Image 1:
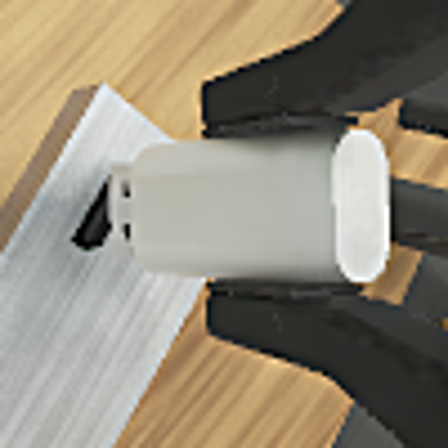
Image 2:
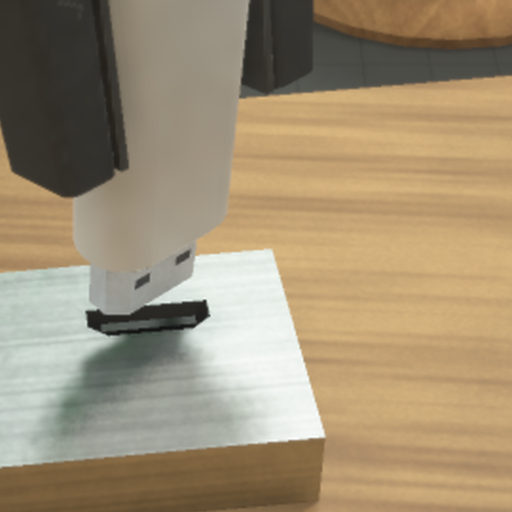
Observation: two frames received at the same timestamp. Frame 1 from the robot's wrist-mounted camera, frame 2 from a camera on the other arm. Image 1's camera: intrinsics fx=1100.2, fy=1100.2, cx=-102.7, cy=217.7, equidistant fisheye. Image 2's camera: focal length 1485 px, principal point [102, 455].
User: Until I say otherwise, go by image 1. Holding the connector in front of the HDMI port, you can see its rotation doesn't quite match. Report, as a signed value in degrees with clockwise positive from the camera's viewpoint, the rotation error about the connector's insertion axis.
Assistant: -35.6 degrees
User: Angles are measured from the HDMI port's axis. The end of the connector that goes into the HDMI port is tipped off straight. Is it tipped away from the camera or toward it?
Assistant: toward
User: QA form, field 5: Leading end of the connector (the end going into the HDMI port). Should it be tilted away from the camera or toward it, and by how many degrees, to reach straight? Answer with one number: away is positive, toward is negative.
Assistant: 5.2°
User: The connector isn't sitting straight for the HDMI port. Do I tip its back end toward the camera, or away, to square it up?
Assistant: Toward
